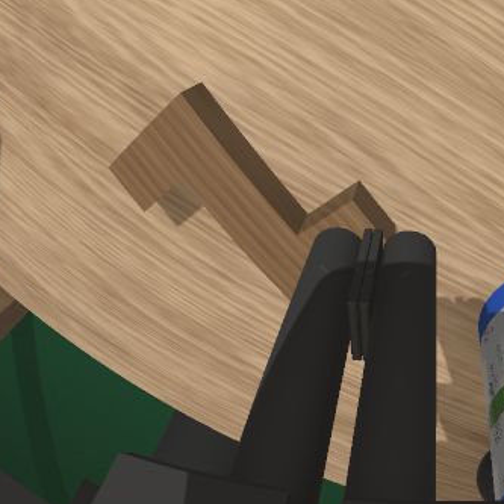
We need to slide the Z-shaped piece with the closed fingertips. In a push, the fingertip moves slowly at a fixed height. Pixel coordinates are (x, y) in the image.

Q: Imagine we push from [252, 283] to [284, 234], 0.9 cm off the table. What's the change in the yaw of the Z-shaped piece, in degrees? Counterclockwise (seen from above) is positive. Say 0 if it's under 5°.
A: 22
